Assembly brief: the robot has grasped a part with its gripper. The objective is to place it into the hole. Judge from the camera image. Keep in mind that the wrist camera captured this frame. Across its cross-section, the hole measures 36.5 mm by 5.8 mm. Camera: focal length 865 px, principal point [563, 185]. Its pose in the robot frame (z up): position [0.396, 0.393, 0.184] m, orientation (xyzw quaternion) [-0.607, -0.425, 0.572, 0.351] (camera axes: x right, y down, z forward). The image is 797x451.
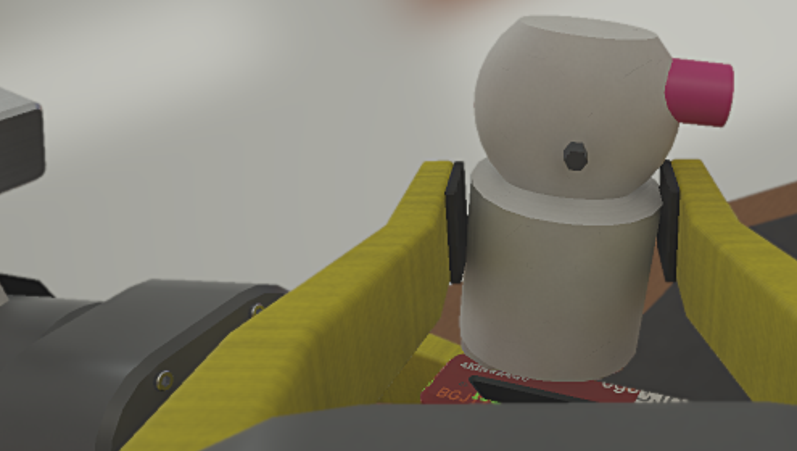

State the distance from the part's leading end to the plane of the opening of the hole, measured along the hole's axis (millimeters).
9
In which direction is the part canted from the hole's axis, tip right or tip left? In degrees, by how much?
7° left
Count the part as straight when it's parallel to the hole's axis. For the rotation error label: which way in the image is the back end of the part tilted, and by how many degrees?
Right, 7°
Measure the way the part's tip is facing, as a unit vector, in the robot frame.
[-0.30, -0.49, -0.82]
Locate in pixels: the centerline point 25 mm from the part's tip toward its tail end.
[557, 266]
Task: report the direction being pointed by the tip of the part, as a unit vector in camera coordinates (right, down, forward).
[-0.12, 0.90, 0.41]
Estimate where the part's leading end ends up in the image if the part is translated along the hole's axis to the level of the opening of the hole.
[544, 401]
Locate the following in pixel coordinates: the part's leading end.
[543, 367]
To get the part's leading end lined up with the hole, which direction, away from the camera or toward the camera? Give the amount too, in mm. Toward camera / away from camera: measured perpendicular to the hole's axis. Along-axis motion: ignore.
0 mm
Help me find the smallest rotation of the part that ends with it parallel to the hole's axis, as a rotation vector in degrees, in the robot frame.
[7, -3, -1]
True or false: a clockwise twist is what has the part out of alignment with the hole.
False
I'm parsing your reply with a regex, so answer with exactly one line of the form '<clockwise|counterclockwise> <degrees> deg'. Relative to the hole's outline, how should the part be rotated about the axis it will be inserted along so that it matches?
clockwise 21 deg
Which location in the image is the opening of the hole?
[543, 401]
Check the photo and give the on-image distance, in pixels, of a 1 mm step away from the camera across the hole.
2.8
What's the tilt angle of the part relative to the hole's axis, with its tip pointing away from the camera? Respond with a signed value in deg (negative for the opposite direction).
3
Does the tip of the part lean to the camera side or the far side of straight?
It leans to the far side, by 3°.
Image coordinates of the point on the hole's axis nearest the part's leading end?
[543, 367]
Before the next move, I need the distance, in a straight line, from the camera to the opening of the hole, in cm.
19.3 cm
